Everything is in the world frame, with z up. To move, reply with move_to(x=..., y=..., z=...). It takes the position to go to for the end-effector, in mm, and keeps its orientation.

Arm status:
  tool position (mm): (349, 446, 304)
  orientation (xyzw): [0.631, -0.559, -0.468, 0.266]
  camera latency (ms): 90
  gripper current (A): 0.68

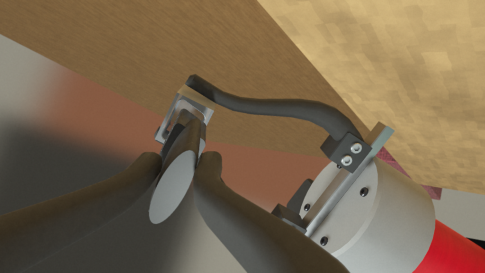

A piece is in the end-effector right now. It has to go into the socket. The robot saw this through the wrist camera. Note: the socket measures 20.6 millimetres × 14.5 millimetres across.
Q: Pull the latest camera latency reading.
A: 90 ms
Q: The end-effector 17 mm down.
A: move_to(x=349, y=446, z=287)
